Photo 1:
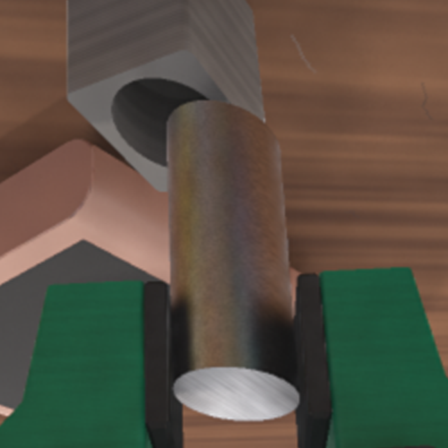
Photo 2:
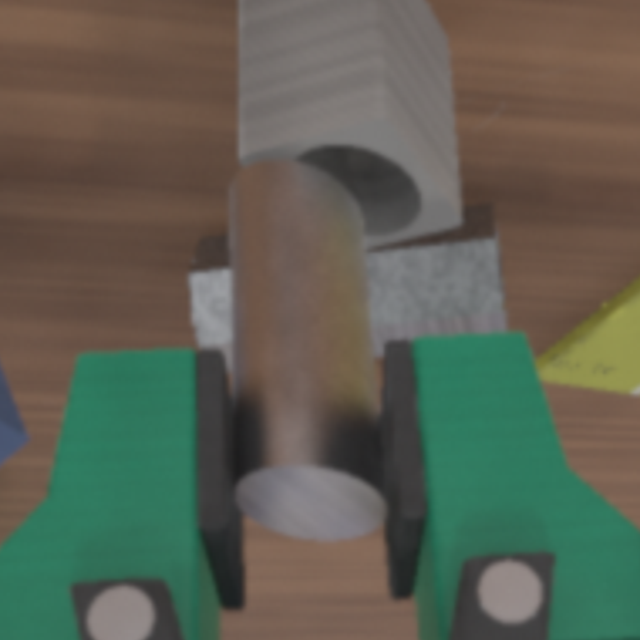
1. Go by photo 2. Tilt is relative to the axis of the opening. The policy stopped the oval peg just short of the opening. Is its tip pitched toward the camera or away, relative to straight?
Its tip is pitched away from the camera.

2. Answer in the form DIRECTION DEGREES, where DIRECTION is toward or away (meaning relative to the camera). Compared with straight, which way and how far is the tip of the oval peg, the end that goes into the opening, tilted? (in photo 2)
away 5

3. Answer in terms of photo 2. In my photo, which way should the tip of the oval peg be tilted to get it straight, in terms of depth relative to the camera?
Toward the camera

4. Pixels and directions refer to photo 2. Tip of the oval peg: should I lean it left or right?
Right.

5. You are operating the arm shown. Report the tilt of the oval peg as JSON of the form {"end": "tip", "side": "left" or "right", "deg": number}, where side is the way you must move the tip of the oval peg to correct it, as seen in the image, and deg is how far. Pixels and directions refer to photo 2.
{"end": "tip", "side": "right", "deg": 2}

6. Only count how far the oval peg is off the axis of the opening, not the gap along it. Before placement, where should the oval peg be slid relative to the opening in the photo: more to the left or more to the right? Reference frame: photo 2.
It should be slid more to the right.

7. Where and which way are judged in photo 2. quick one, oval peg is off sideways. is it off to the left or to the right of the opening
to the left

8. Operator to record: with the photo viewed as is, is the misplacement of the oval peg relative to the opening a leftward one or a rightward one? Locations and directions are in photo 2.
Leftward

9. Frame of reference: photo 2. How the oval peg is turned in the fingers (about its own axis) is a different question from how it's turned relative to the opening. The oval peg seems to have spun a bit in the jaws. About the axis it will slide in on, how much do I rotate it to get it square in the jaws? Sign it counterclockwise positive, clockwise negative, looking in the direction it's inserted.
-25°

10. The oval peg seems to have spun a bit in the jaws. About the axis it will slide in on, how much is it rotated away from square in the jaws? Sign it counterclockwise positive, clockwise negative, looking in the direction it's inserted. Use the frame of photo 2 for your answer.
25°
